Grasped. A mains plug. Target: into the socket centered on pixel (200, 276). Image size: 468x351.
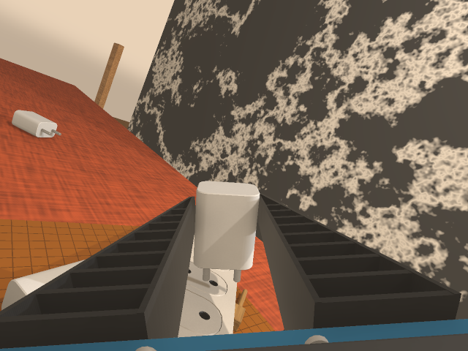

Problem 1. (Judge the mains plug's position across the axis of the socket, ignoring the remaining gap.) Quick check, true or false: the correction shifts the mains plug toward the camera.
False

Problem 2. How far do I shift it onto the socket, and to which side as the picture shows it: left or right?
13 mm to the left

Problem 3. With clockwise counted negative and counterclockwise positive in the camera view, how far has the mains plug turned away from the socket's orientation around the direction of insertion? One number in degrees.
+8°

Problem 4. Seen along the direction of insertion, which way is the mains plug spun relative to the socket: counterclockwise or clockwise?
It's spun counterclockwise.

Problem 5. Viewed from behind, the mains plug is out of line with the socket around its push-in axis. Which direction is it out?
Counterclockwise

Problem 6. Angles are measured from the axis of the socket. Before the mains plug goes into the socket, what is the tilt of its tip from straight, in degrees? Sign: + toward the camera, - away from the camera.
-12°

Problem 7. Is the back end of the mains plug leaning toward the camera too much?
Yes

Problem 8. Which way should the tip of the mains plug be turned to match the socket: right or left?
Left

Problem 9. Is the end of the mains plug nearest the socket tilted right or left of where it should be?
right

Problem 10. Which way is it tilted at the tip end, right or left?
right
